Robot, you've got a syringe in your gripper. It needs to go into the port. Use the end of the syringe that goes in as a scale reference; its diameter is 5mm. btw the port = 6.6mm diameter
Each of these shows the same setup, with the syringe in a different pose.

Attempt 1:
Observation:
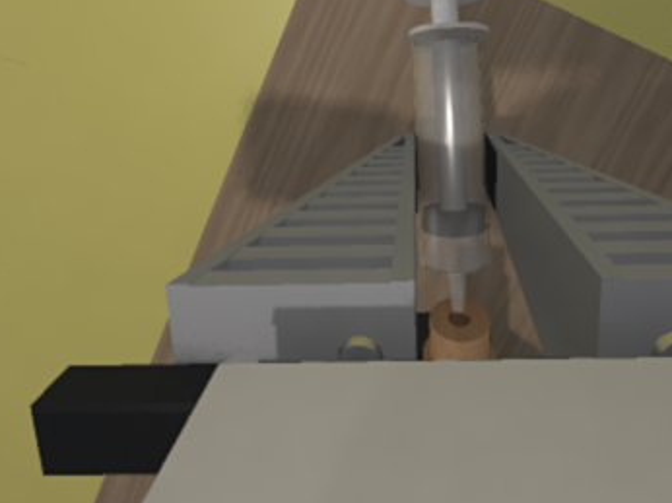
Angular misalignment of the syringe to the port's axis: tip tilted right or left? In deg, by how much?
3 degrees right

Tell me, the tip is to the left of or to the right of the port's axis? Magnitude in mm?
0.4 mm left

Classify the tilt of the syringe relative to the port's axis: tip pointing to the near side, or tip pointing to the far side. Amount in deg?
15 degrees to the near side
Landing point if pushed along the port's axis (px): (457, 310)

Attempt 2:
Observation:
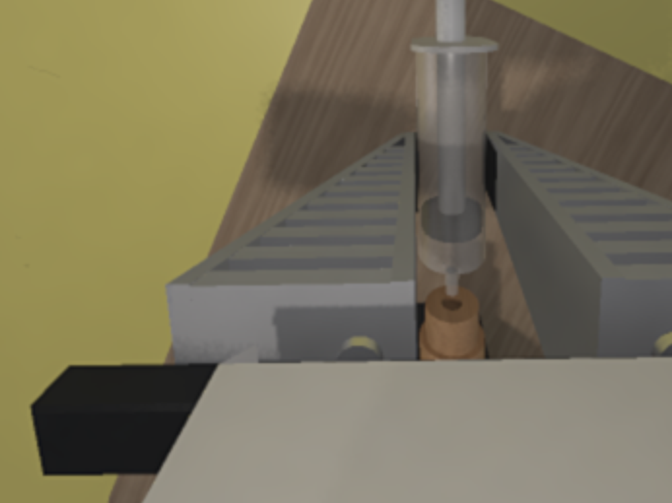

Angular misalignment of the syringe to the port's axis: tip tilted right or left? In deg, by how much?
0 degrees

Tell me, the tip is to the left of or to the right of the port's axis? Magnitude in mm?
0.0 mm

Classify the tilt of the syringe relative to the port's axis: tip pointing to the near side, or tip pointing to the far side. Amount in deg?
0 degrees
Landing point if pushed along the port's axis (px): (451, 302)

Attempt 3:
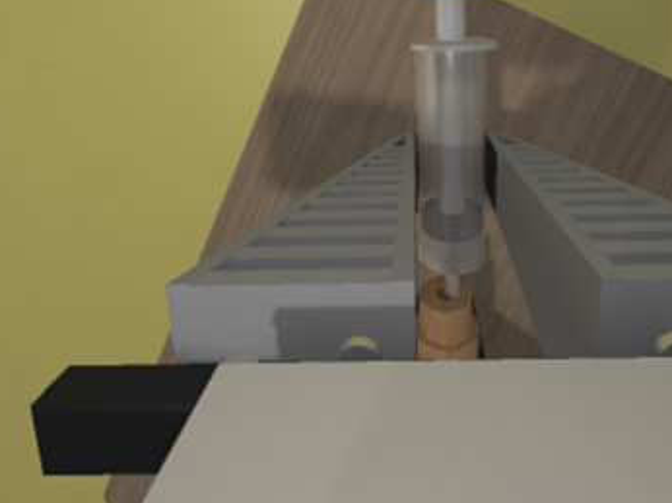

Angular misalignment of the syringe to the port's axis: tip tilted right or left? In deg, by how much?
0 degrees

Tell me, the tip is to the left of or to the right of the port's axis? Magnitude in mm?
2.2 mm right

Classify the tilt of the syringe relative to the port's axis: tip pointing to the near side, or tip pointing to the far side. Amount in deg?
1 degree to the near side
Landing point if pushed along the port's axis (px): (452, 295)

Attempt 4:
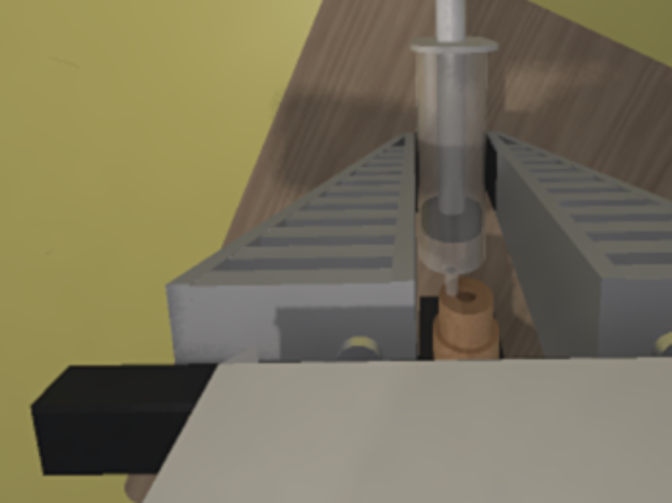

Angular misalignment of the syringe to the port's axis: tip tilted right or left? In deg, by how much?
0 degrees

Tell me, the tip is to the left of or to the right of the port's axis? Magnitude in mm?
4.5 mm left

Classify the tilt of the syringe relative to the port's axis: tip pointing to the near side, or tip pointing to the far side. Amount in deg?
0 degrees
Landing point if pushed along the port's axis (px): (451, 293)

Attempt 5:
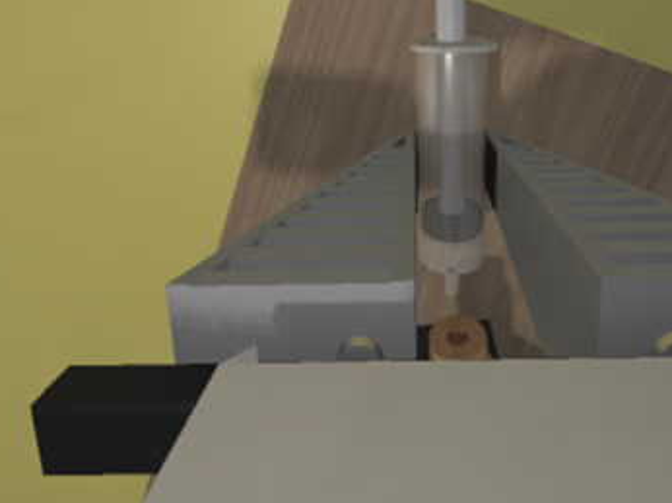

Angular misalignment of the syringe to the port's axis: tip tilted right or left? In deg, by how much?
5 degrees left

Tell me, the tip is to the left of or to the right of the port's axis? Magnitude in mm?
0.3 mm left

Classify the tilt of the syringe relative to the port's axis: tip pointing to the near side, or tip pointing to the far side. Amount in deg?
1 degree to the near side
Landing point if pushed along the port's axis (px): (453, 311)

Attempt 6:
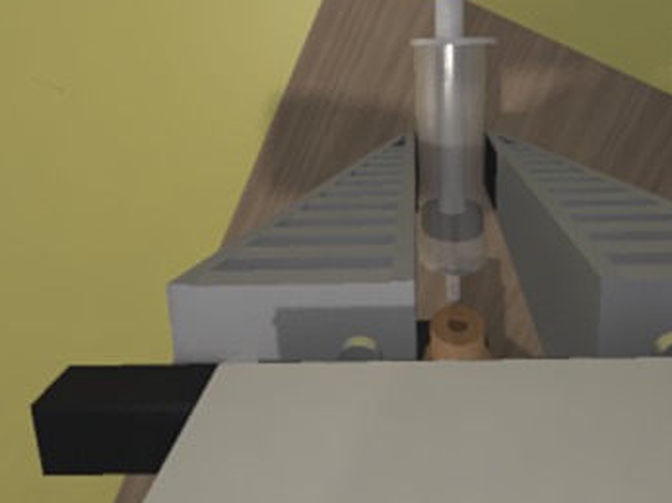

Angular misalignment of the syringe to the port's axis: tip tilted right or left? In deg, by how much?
0 degrees

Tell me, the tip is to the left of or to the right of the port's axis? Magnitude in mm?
1.3 mm left

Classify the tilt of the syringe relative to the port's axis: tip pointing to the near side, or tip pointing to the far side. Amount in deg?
3 degrees to the near side
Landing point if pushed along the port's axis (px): (453, 324)

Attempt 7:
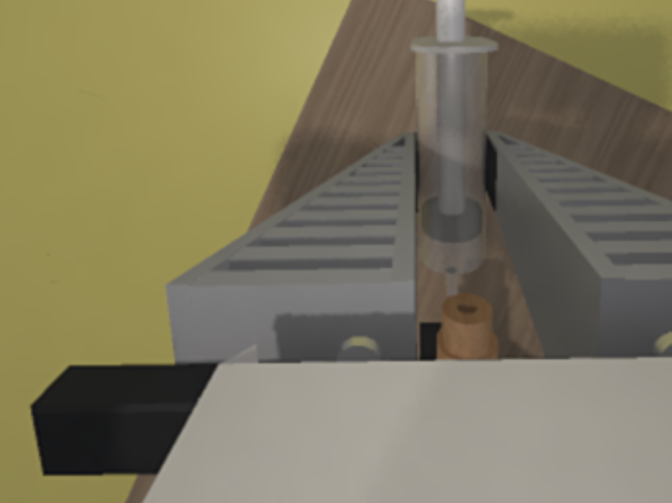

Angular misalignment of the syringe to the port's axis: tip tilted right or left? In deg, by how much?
0 degrees

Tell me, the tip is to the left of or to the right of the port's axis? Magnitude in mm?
5.0 mm left

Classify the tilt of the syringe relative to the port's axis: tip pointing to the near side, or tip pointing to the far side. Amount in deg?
6 degrees to the far side
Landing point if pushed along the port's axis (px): (452, 324)

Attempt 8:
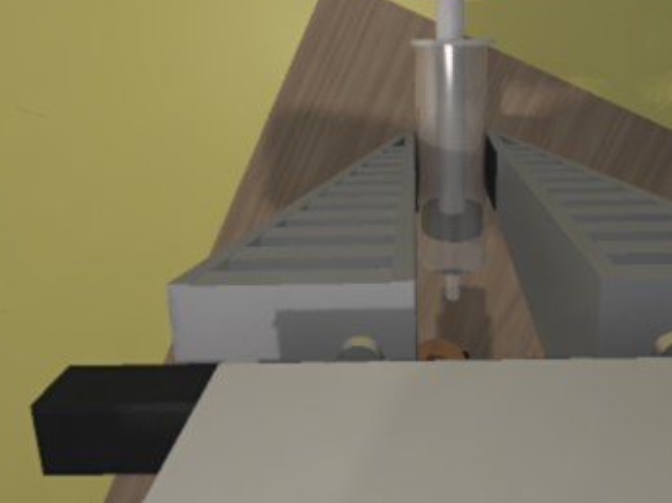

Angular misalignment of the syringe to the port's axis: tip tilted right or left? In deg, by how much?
0 degrees

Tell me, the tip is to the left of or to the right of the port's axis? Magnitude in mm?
5.1 mm right

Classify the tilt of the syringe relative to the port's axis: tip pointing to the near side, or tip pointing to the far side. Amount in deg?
0 degrees
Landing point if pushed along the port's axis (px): (453, 349)
